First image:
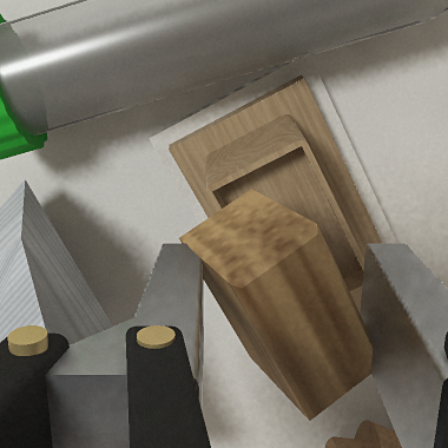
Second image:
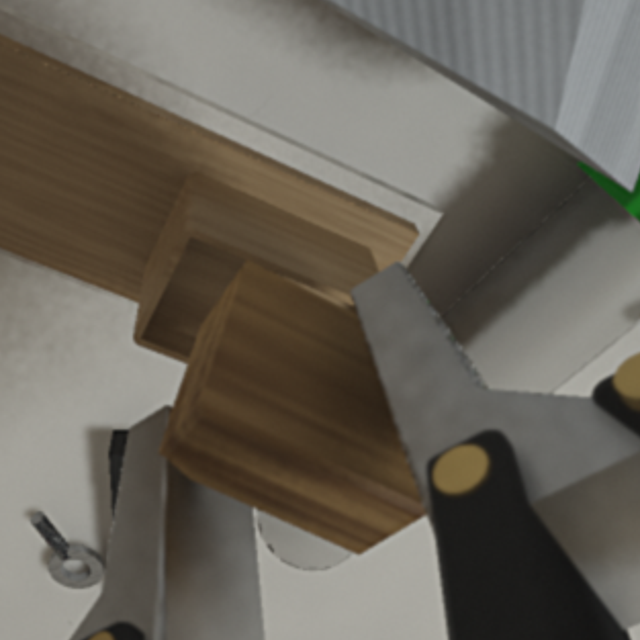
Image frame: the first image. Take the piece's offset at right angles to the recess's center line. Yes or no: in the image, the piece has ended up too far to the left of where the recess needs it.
Yes
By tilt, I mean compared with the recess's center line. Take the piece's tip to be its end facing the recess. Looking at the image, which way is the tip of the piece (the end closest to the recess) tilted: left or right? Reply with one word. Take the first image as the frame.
left
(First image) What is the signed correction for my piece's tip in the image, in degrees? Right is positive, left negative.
22°
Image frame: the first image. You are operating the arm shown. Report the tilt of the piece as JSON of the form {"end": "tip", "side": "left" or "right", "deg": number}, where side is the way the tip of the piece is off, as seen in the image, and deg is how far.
{"end": "tip", "side": "left", "deg": 22}
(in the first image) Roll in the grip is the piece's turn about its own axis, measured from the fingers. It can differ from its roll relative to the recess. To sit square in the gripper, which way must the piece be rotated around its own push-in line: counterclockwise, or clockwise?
It must be rotated clockwise, by 29 degrees.
